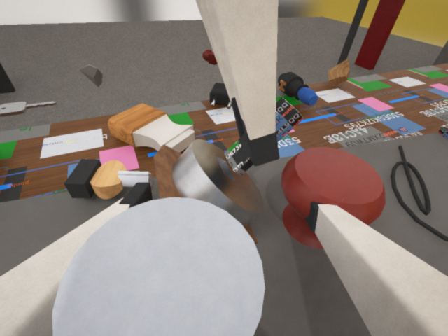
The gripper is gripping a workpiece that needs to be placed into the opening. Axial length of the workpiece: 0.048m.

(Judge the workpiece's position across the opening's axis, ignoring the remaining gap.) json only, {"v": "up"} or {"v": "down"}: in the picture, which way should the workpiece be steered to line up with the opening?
{"v": "up"}

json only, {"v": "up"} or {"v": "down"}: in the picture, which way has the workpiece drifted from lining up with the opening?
{"v": "down"}
